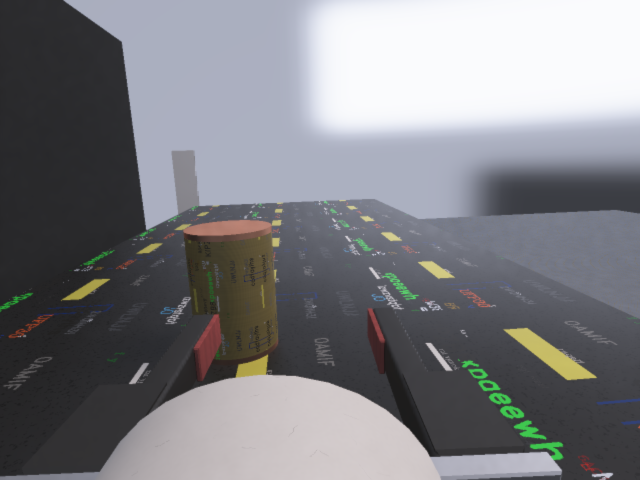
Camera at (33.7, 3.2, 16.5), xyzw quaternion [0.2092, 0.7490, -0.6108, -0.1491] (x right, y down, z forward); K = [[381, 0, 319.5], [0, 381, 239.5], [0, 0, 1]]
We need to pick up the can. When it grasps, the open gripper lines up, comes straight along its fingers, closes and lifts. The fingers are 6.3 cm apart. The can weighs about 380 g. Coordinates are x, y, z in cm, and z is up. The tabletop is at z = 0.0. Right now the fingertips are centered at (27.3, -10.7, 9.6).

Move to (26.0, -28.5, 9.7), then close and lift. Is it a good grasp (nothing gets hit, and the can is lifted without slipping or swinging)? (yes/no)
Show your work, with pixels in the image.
Open fingertips: (178, 245) and (253, 243)
Their height above the table: 9.7 cm
Way in: a finger hits the can at (250, 255).
Answer: no
